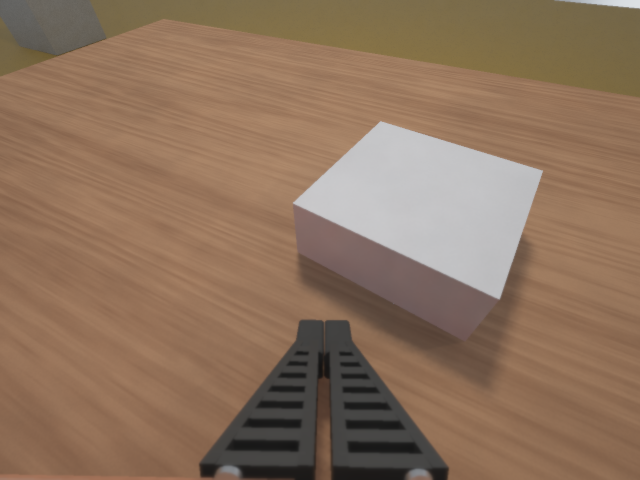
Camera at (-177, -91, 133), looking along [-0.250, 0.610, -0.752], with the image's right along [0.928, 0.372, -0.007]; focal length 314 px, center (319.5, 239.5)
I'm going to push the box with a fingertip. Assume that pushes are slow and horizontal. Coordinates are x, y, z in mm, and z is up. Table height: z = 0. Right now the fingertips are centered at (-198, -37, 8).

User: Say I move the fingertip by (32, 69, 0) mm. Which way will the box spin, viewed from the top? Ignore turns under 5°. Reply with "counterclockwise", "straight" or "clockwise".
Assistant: counterclockwise
